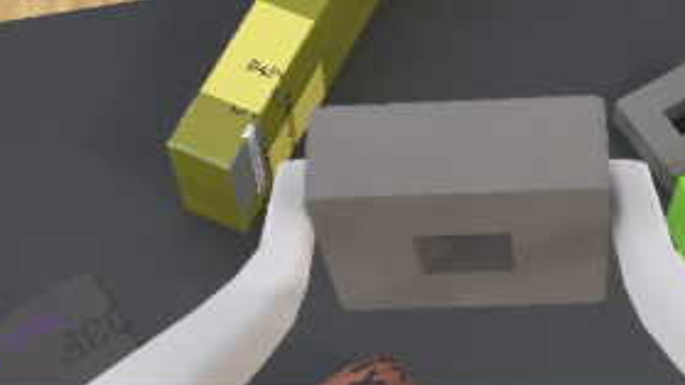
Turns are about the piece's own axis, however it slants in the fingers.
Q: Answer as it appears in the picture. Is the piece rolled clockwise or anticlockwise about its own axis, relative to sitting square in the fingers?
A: anticlockwise
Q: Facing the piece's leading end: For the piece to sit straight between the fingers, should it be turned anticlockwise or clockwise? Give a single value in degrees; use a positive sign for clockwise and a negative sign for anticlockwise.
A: -5
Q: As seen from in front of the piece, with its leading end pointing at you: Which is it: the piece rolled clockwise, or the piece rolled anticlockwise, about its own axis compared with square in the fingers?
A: clockwise
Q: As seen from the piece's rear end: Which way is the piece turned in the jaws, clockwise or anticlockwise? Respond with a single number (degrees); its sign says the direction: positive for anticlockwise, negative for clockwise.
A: 5
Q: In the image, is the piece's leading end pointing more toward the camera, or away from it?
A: away
